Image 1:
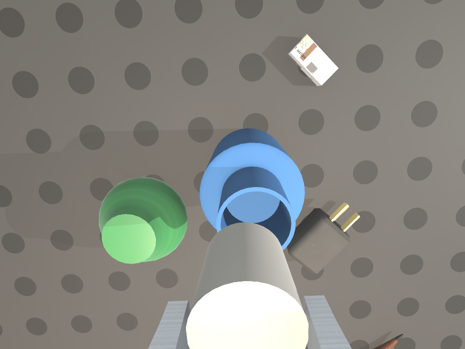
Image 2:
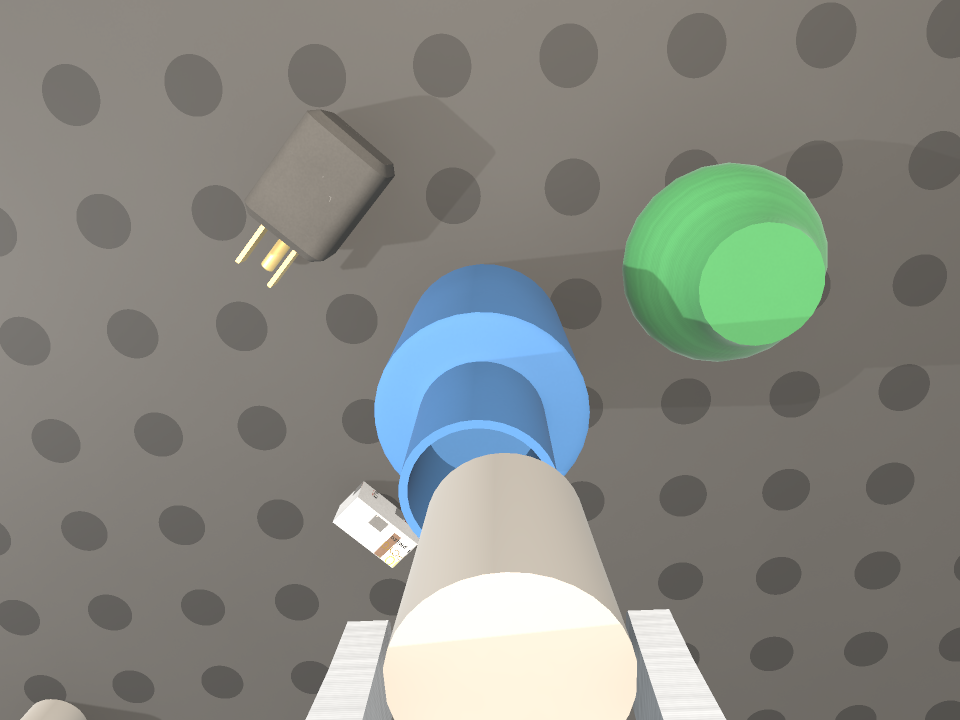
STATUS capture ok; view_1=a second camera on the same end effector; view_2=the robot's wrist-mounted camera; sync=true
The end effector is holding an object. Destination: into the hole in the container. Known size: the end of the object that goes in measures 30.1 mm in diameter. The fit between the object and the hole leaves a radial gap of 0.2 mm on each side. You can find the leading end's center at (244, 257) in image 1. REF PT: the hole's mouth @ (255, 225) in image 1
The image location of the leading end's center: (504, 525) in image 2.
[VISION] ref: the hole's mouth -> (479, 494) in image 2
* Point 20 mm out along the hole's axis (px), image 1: (258, 247)
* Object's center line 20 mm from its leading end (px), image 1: (245, 291)
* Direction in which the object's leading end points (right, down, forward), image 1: [0.01, -0.29, 0.96]
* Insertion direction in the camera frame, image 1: [0.01, -0.25, 0.97]
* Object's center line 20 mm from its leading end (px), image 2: (507, 595)
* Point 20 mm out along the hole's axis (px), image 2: (476, 550)
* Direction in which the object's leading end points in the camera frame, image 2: [0.01, -0.29, 0.96]
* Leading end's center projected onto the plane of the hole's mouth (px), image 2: (503, 474)
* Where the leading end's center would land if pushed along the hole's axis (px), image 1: (244, 234)

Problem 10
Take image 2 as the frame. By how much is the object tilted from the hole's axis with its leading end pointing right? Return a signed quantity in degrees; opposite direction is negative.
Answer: 0

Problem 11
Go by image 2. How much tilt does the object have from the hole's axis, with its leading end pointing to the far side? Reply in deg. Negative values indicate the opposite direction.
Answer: 2

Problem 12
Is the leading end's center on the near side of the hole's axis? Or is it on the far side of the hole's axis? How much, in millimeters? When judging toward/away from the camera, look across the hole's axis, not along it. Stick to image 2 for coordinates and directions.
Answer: 4.6 mm to the near side

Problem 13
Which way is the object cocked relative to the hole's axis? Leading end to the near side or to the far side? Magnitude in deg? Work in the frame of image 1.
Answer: 2° to the near side

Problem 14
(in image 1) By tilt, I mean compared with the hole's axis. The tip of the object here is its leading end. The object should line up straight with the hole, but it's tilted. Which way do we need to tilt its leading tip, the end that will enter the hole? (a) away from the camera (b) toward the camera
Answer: a

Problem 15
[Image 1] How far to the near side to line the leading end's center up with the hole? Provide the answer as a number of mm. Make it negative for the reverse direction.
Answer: 4.2
